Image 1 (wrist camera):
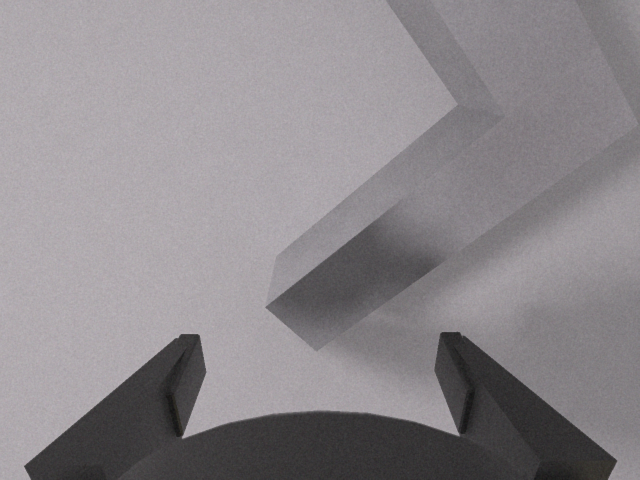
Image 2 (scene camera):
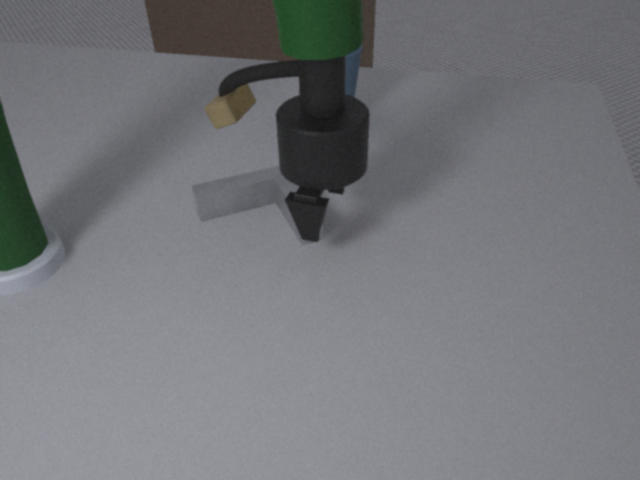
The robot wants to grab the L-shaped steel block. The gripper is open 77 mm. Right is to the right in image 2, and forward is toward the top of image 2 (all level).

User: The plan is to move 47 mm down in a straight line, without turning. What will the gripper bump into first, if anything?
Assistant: The table
